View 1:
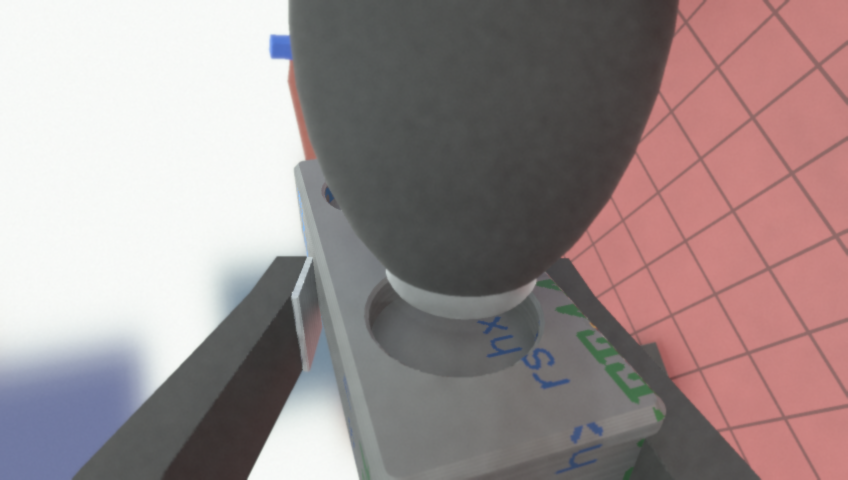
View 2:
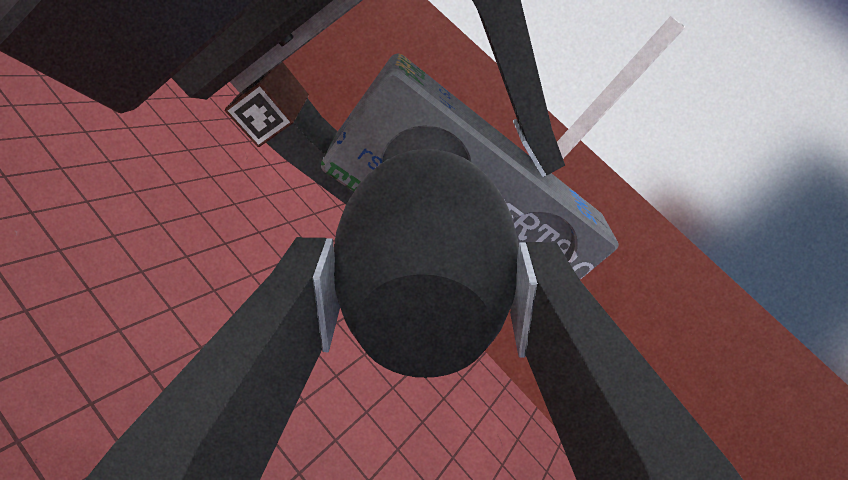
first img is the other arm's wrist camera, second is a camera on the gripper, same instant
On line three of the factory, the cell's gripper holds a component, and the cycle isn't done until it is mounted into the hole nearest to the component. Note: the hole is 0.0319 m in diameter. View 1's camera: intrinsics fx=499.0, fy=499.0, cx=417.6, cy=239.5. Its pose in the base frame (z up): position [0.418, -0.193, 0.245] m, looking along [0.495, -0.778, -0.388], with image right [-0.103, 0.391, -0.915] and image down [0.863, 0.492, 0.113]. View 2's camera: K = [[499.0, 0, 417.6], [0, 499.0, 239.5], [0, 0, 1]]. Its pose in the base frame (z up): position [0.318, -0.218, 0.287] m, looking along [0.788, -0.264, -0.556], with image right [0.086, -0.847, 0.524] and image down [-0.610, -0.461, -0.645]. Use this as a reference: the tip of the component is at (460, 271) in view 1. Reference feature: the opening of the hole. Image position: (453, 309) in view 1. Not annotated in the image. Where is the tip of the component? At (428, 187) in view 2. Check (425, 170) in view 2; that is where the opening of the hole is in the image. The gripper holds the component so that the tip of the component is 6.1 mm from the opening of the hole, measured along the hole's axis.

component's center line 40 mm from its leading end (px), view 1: (473, 47)
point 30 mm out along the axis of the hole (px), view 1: (462, 160)
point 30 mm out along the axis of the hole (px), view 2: (423, 211)
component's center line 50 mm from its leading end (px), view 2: (425, 269)
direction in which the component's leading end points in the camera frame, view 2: [0.03, -0.53, 0.85]
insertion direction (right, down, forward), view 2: [0.03, -0.54, 0.84]
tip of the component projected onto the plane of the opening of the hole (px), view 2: (428, 179)
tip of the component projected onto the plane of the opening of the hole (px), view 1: (458, 297)
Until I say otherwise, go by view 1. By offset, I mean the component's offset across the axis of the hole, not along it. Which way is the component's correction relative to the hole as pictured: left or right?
Left
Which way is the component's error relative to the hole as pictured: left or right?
Right
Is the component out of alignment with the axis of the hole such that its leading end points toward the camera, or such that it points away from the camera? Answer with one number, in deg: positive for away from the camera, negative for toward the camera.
1
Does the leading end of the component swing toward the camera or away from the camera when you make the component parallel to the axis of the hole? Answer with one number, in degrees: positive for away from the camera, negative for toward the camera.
-1
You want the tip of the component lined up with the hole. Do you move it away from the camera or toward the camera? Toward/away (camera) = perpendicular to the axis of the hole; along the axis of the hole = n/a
toward
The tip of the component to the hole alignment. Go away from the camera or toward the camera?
toward
